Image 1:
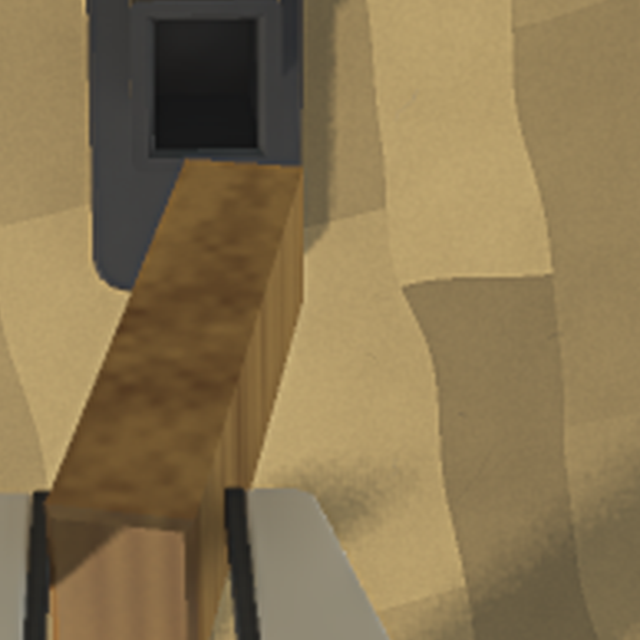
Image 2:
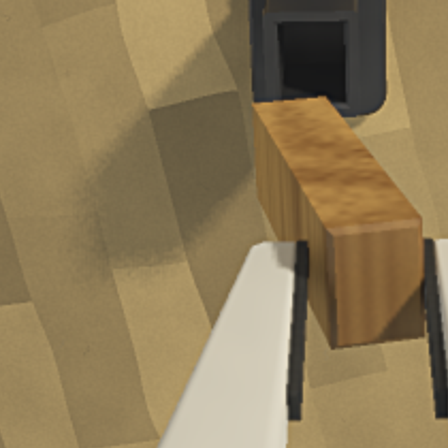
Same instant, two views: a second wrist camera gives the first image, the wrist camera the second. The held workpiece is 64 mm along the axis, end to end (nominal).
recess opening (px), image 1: (206, 87)
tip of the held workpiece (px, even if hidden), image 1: (246, 227)
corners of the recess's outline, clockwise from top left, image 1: (152, 22), (259, 20), (259, 150), (154, 152)
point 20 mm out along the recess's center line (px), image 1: (213, 139)
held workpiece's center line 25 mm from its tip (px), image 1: (205, 348)
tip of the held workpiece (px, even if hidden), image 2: (290, 145)
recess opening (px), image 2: (312, 65)
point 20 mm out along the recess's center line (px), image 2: (309, 104)
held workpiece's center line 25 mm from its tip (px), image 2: (318, 191)
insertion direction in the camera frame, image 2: [0.02, -0.33, 0.94]
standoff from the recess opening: 43 mm
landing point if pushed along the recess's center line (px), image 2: (298, 56)
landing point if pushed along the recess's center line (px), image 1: (227, 102)
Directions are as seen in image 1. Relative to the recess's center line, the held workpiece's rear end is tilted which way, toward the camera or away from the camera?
away
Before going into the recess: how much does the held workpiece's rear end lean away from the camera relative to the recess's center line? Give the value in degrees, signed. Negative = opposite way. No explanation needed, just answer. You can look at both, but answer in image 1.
6
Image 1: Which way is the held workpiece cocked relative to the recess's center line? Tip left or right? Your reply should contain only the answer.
right
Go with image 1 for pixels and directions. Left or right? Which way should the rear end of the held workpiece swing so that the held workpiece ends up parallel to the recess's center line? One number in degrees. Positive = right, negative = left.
14
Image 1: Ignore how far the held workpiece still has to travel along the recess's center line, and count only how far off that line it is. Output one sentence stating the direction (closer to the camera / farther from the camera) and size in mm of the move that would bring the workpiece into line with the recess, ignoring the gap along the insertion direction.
Move it 2 mm closer to the camera.
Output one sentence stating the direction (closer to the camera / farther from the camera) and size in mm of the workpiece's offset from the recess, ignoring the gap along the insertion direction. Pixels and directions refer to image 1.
The workpiece is 2 mm farther from the camera.
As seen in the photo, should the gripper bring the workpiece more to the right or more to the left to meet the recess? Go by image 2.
It should bring it more to the right.
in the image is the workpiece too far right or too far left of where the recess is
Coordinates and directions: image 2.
too far left
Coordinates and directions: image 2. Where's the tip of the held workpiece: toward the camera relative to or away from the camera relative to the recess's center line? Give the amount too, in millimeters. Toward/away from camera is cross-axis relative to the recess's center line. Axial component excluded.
2 mm toward
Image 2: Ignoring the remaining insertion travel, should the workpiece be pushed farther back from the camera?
Yes.
